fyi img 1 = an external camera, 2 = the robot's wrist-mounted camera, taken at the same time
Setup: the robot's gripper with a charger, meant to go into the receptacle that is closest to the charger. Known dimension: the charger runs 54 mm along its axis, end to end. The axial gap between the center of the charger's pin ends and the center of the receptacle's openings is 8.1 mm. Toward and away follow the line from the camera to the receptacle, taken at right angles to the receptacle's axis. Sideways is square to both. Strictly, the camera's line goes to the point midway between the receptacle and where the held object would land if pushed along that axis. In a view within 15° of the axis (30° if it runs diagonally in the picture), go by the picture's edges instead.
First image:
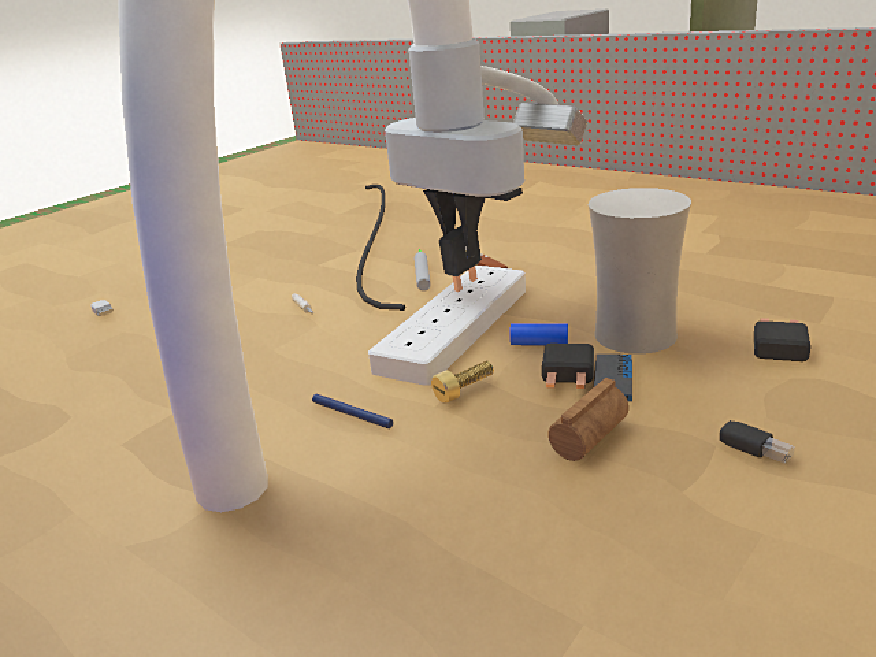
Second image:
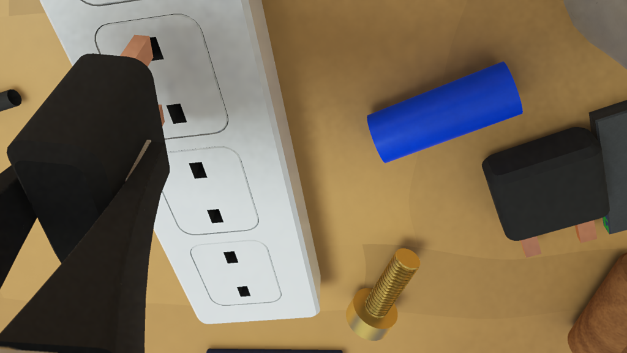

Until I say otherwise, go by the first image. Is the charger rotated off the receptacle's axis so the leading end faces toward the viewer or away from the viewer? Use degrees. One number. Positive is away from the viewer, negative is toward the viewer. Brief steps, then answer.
If it were straight, the charger would be seen about 67° from end-on
It's seen about 64° from end-on
Its tail end leans 67 - 64 = 3° toward the viewer, so its leading end points away from the viewer
So: 3
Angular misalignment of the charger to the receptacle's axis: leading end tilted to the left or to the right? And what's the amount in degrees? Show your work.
Leading end at (466, 285)
50 mm back along its center line: (458, 235)
If it were straight, that would be at (462, 234)
The difference has a component of 4.2 px to the left
At about 1.12 px/mm, that's 4.2 / 1.12 = 3.8 mm
Its tail end leans asin(3.8 / 50) = 4° that way, so its leading end points to the right
So: right, 4°
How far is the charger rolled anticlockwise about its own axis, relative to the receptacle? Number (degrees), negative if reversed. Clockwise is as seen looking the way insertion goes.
-13
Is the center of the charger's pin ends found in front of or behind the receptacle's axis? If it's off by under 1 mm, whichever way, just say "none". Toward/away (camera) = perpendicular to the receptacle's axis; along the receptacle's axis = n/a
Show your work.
The first image: leading end at (466, 285), receptacle at (464, 295)
The second image: leading end at (151, 80), receptacle at (165, 83)
Let g be the gap along the axis, d the offset away from the first image's camera, and s the offset to the right in the first image
s ≈ 2.4 mm
In the first image it looks 9.2 mm out along the axis: 0.92 g + 0.4 d = 9.2
In the second image it looks -3.6 mm across the axis (right is positive): -0.96 d + 0.29 s = -3.6
Solving: g = 8.1 mm, d = 4.5 mm
So: behind
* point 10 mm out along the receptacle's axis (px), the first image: (463, 285)
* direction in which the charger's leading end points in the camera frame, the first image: [0.17, 0.86, 0.48]
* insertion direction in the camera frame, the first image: [0.09, 0.89, 0.44]
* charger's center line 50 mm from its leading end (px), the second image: (79, 209)
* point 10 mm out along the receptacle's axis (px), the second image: (155, 99)
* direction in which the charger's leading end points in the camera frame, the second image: [0.06, -0.69, 0.72]
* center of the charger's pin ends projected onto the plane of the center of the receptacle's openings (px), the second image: (159, 67)
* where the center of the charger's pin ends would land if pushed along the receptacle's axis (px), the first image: (467, 293)
